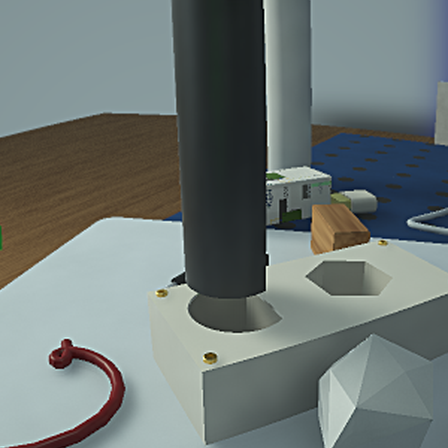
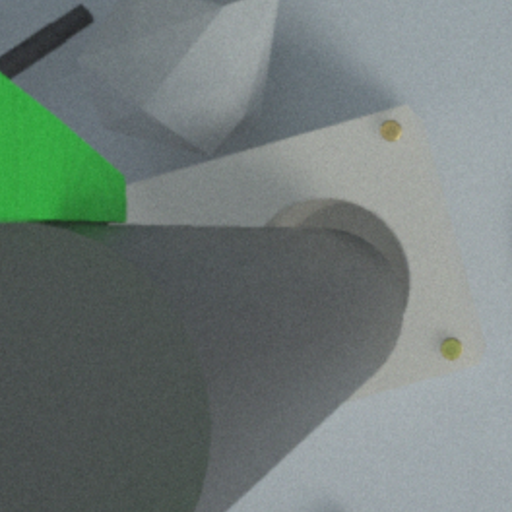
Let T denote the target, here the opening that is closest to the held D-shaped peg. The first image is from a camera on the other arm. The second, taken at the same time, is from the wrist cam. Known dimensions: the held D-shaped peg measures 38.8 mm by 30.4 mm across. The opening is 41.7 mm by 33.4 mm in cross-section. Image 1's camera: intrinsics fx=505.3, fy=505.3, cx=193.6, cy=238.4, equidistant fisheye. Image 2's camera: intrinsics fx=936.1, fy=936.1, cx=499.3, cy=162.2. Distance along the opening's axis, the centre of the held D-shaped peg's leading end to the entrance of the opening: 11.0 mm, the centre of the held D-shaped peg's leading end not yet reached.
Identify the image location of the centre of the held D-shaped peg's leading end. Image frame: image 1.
(230, 277)
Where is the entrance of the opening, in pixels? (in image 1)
(237, 305)
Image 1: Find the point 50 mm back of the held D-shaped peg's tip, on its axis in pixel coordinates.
(228, 163)
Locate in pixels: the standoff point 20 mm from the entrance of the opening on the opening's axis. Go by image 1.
(237, 263)
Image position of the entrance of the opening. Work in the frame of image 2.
(323, 282)
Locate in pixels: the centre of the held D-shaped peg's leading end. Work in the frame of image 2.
(321, 310)
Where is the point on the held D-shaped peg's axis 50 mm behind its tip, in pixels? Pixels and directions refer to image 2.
(261, 333)
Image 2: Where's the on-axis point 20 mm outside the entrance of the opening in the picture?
(304, 287)
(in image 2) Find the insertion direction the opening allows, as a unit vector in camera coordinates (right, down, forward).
[0.03, 0.07, 1.00]
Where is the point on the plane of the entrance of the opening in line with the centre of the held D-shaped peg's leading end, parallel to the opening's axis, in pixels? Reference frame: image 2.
(331, 306)
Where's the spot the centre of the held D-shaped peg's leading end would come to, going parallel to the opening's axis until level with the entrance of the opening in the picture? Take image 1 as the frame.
(230, 299)
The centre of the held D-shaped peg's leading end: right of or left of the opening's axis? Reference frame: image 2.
Right
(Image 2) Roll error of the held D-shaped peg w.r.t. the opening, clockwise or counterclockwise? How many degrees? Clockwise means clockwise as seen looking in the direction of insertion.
Clockwise, 13 degrees
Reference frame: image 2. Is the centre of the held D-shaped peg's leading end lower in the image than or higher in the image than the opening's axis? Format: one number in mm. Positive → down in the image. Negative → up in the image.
6.0
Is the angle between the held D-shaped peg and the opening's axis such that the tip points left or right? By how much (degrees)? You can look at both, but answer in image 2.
0 degrees
